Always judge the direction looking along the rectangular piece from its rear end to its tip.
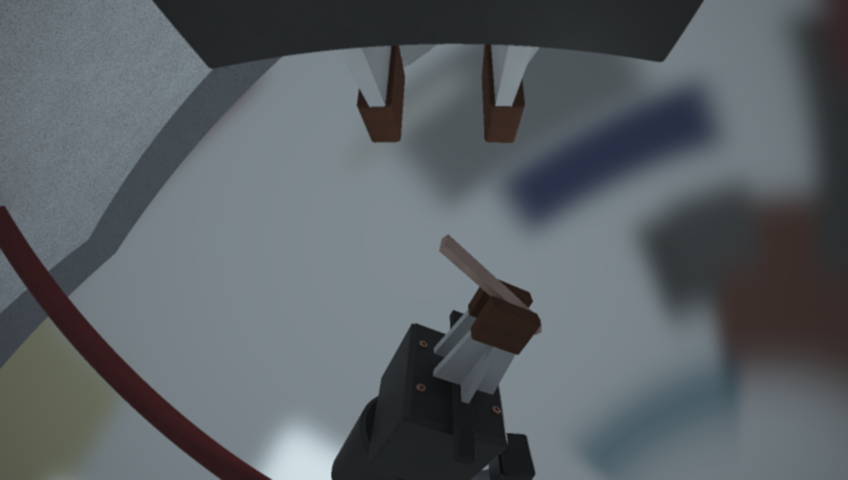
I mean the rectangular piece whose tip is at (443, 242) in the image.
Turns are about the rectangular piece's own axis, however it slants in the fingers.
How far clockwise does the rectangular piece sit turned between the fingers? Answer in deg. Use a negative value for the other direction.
-14
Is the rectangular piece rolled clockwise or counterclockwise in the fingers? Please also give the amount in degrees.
counterclockwise, 14°
